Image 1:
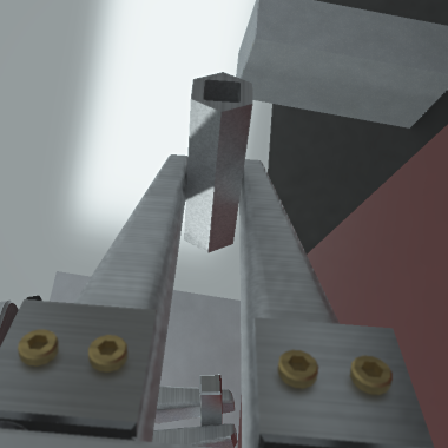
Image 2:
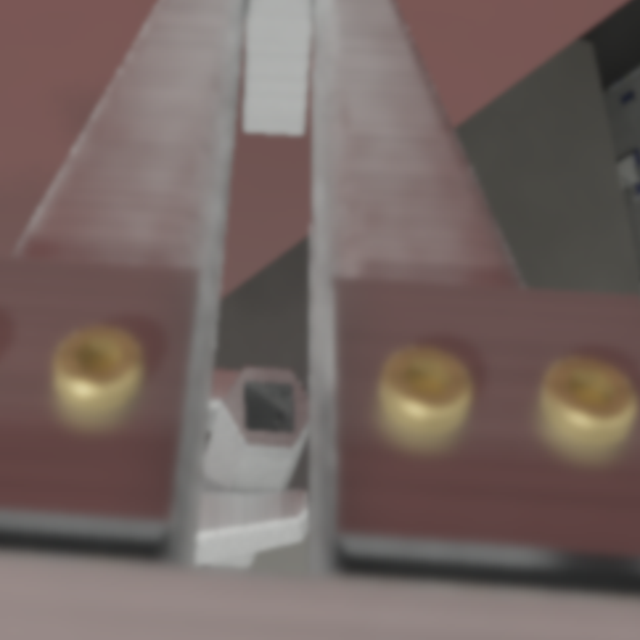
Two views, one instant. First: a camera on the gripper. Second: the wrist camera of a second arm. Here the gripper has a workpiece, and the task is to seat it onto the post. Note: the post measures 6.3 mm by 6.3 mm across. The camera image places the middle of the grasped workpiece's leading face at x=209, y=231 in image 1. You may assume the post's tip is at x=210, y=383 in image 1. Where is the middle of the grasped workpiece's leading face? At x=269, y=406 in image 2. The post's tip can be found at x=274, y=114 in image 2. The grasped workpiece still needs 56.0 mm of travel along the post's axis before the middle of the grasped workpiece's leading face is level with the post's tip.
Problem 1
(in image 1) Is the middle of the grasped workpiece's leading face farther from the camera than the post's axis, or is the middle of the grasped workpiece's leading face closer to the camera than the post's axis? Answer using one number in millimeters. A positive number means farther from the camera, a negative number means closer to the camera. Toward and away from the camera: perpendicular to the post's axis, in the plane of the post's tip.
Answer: 1.3

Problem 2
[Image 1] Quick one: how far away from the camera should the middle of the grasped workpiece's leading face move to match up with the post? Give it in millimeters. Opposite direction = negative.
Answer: -1.3

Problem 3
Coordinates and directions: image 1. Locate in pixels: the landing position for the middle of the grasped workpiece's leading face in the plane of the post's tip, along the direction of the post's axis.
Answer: x=211, y=379

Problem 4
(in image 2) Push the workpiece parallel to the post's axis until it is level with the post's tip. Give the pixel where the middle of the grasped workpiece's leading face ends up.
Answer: x=286, y=111

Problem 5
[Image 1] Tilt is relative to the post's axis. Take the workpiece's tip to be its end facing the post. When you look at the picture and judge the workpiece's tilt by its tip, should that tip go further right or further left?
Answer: The tip should go further right.

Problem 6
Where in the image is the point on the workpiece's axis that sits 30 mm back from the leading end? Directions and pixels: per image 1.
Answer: x=218, y=130

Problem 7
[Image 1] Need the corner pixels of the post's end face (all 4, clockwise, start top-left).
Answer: x=200, y=375, x=219, y=374, x=220, y=391, x=201, y=392

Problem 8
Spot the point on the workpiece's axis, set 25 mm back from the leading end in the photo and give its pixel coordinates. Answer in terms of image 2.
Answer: x=241, y=487

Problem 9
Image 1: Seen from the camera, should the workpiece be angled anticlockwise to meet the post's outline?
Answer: Yes

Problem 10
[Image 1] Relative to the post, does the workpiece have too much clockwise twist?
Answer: Yes.

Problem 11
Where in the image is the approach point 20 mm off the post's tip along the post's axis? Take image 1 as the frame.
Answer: x=209, y=337

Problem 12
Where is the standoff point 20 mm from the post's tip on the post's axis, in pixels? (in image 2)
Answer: x=268, y=235

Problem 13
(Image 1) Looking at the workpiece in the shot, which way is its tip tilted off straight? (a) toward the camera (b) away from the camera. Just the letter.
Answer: b

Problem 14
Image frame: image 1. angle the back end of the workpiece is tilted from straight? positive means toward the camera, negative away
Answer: +8°

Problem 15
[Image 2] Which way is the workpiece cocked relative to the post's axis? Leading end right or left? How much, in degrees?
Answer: right, 8 degrees

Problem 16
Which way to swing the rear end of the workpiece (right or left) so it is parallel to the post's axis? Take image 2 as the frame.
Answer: right
